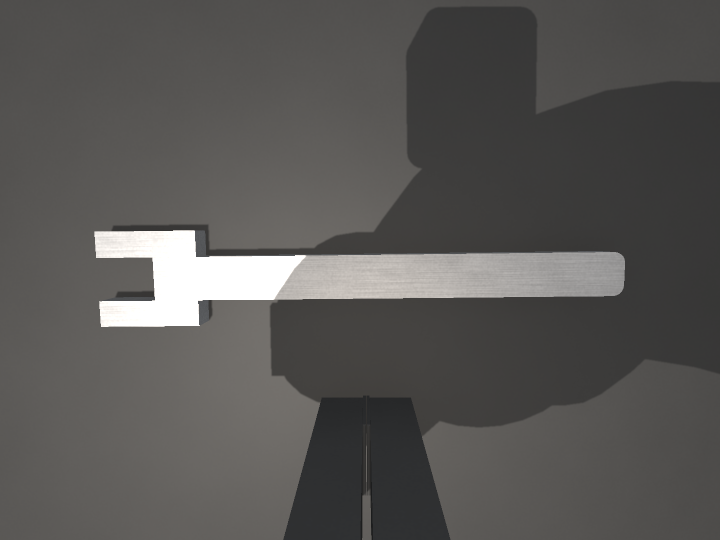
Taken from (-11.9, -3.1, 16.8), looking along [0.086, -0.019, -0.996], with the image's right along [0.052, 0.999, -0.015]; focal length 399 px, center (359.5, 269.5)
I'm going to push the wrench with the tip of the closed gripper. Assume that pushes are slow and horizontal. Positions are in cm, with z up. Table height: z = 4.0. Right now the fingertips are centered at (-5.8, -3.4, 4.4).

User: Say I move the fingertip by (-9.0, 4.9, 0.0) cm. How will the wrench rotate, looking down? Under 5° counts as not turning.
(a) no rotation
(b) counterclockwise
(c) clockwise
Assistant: b
